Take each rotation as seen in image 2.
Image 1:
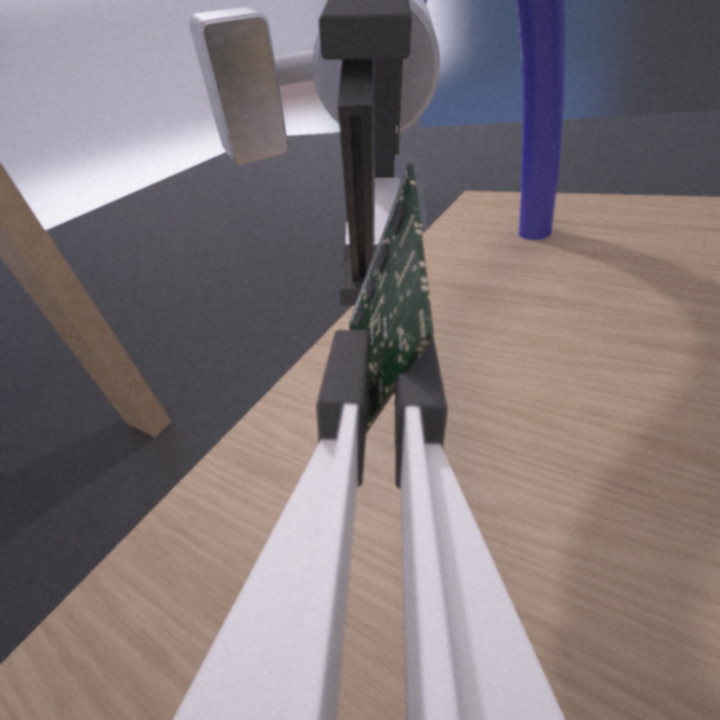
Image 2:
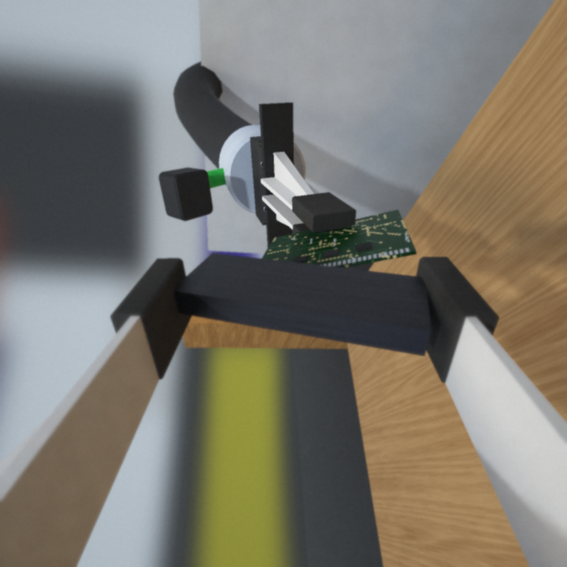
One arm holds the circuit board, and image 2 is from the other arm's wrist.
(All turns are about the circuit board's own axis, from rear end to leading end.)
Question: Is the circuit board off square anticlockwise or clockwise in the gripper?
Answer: anticlockwise
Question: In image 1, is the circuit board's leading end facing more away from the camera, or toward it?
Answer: away
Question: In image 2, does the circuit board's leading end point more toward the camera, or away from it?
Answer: toward
